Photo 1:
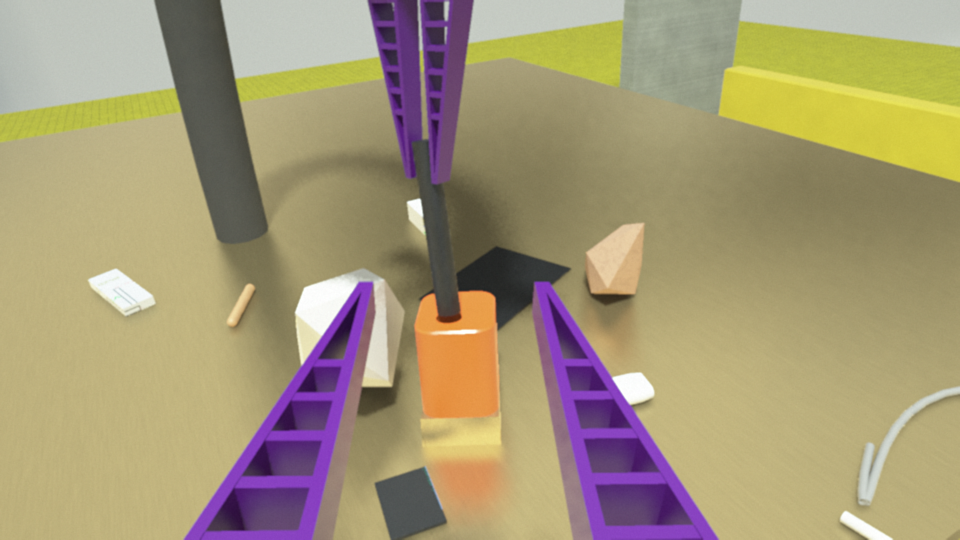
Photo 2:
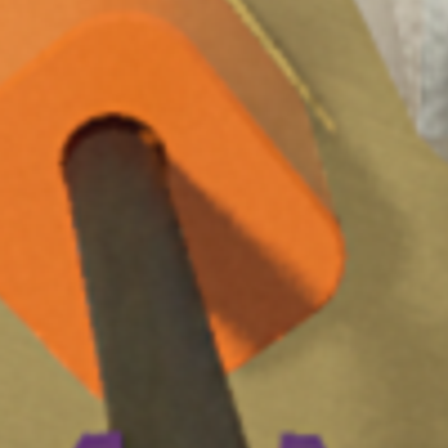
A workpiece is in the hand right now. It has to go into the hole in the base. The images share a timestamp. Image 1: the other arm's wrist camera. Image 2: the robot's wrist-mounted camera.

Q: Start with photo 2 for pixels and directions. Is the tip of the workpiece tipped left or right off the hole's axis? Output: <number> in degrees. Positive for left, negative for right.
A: 5

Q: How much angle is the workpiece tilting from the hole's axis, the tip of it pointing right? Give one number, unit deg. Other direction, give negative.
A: -5

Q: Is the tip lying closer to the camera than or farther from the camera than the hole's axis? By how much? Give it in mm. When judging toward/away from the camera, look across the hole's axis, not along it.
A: 0.4 mm farther
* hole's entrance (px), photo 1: [448, 317]
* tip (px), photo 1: [449, 311]
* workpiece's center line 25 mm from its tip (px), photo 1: [441, 261]
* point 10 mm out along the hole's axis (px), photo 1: [447, 298]
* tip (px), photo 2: [114, 177]
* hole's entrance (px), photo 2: [114, 164]
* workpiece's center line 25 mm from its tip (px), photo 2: [137, 274]
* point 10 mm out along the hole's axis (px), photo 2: [114, 199]
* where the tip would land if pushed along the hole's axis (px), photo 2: [114, 167]
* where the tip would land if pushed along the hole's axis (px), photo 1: [449, 317]

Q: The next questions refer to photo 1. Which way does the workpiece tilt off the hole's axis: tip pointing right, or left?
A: right

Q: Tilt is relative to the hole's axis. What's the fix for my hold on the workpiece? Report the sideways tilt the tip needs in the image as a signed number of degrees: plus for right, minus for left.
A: -3°
